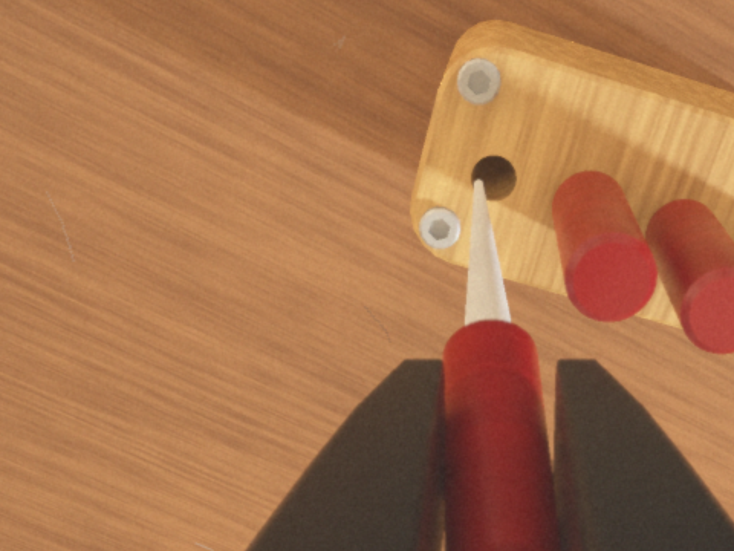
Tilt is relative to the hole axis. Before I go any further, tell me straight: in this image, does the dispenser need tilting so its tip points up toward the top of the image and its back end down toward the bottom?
No
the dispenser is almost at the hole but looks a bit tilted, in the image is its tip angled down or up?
its tip is angled up.
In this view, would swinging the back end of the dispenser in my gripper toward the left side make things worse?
No
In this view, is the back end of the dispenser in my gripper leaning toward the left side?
No
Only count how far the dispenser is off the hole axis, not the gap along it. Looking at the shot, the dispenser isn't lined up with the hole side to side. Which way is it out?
Left
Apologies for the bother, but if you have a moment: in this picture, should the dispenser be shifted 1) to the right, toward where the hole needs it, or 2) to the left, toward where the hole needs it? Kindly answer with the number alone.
1
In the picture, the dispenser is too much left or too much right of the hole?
Too much left
